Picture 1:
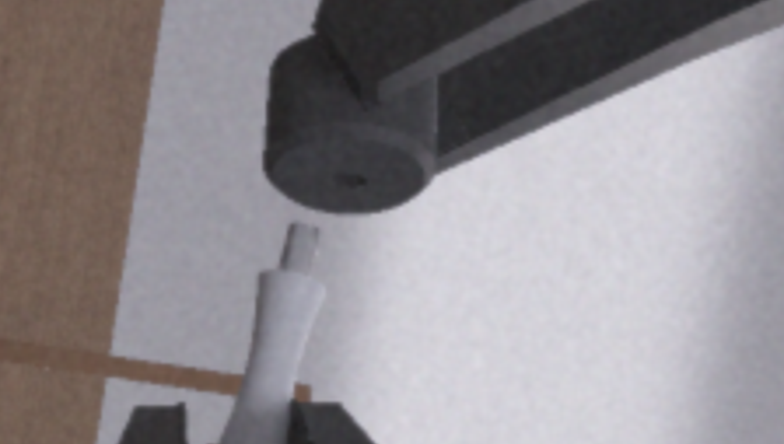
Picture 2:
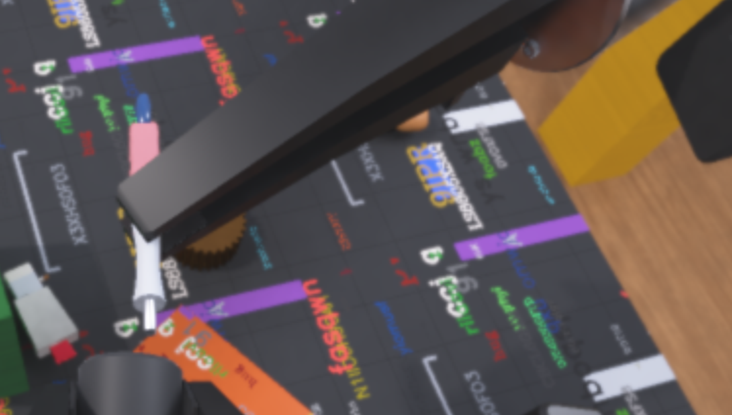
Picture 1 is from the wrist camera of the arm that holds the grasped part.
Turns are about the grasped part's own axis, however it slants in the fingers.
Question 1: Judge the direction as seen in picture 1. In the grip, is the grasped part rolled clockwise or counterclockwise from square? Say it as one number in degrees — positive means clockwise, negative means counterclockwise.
-1
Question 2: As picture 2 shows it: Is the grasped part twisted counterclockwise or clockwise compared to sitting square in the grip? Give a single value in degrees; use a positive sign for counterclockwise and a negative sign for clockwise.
-1
